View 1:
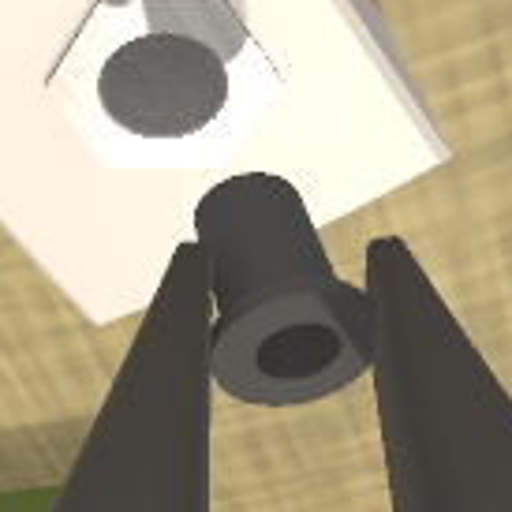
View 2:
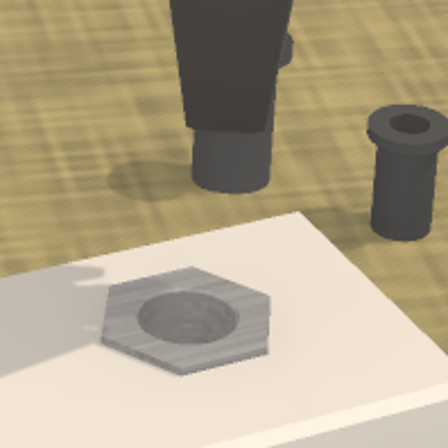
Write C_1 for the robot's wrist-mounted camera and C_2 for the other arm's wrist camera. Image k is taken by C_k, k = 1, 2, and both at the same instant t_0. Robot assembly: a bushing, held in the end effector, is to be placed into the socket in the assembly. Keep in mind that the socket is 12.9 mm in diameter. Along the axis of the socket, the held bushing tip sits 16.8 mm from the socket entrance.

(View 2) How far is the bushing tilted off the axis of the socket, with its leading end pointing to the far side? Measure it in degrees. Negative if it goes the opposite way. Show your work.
If it were straight, the bushing would be seen about 61° from end-on
It's seen about 66° from end-on
Its tail end leans 66 - 61 = 5° to the far side, so its leading end points to the near side
So: -5
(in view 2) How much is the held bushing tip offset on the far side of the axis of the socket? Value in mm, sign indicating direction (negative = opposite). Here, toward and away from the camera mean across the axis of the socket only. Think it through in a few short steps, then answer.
View 2: leading end at [230, 177], socket at [187, 315]
View 1: leading end at [248, 214], socket at [163, 87]
Let g be the gap along the axis, d the offset away from view 2's camera, and s the offset to the right in view 2
s ≈ 4.6 mm
In view 2 it looks 17.8 mm out along the axis: 0.85 g + 0.53 d = 17.8
In view 1 it looks 6.7 mm across the axis (right is positive): 1.0 d - 0.02 s = 6.7
Solving: g = 16.7 mm, d = 6.8 mm
So: 6.8
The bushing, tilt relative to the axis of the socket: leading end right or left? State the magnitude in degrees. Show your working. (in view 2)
Leading end at [230, 177]
10 mm back along its center line: [235, 105]
If it were straight, that would be at [234, 108]
The difference has a component of 0.7 px right
At about 7.91 px/mm, that's 0.7 / 7.91 = 0.1 mm
Its tail end leans asin(0.1 / 10) = 1° that way, so its leading end points left
So: left, 1 degree
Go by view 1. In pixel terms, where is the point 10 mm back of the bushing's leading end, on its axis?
[272, 281]
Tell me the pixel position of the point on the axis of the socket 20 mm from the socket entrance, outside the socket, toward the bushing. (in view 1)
[172, 201]
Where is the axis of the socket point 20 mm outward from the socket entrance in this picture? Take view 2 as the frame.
[193, 179]
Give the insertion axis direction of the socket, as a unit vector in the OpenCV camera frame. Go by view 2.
[-0.05, 0.88, 0.47]
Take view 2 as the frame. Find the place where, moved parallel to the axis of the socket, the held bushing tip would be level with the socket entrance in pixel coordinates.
[224, 289]
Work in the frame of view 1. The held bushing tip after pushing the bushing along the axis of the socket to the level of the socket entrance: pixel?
[231, 119]
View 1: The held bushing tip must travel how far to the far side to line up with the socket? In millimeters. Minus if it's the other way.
-5.1
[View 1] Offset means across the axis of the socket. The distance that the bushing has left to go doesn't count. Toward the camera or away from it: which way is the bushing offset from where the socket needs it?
Away
